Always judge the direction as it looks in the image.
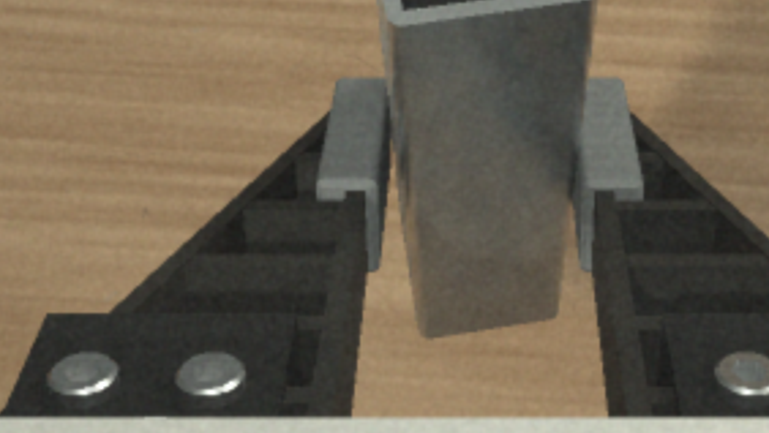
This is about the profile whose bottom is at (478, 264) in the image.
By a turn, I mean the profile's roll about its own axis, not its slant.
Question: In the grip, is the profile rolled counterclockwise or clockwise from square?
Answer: Counterclockwise
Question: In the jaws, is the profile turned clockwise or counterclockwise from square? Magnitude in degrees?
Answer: Counterclockwise, 10 degrees
